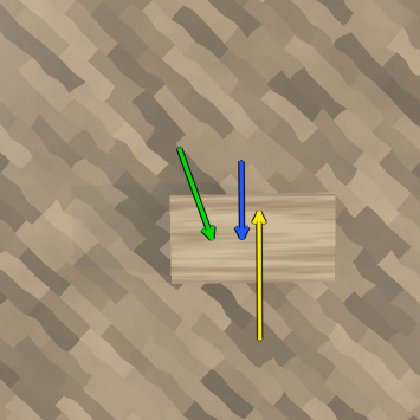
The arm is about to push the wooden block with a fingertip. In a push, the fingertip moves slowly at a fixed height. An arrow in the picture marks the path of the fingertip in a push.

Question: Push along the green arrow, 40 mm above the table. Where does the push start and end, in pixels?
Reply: From (179, 149) to (211, 237)

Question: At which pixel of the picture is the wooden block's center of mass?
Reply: (246, 239)

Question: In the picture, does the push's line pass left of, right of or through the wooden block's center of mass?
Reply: Left of it

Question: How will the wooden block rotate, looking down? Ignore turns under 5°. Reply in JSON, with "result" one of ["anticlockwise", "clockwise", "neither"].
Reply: {"result": "anticlockwise"}
